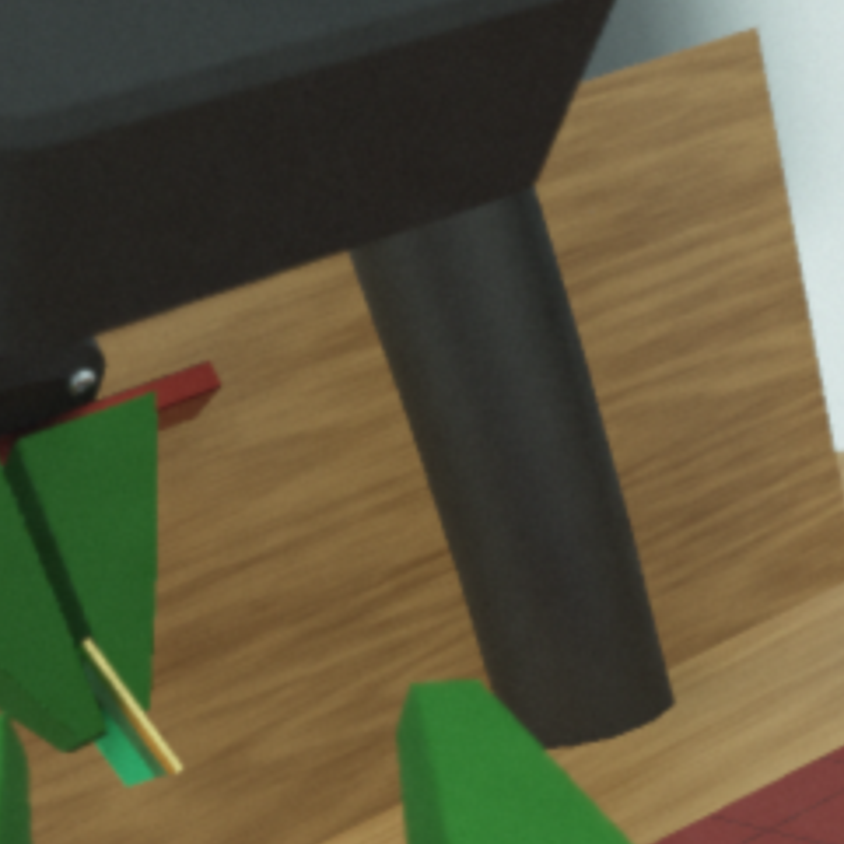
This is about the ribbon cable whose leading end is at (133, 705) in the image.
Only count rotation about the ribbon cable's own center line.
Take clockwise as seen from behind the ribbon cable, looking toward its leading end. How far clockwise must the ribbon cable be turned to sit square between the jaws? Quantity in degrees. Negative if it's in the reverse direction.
-11
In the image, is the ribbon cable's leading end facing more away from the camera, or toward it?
toward
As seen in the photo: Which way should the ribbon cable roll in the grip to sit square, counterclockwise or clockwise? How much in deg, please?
clockwise, 11°
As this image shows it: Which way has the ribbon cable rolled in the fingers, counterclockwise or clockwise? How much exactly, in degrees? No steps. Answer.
counterclockwise, 11°
